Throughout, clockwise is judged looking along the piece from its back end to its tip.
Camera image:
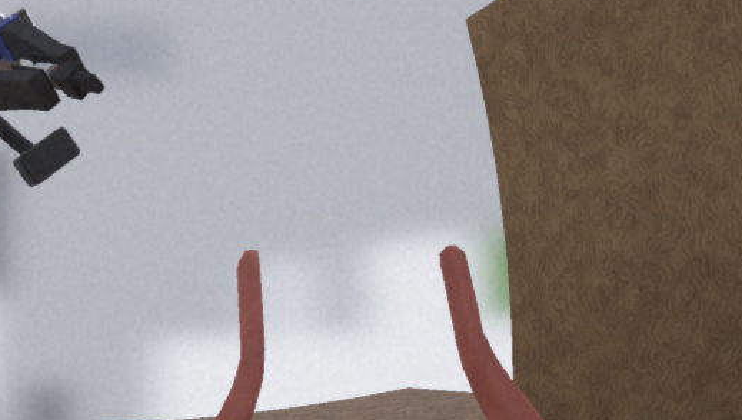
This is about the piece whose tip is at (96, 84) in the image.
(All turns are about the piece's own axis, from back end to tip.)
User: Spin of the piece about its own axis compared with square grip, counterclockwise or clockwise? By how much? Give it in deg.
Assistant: 10.5° clockwise
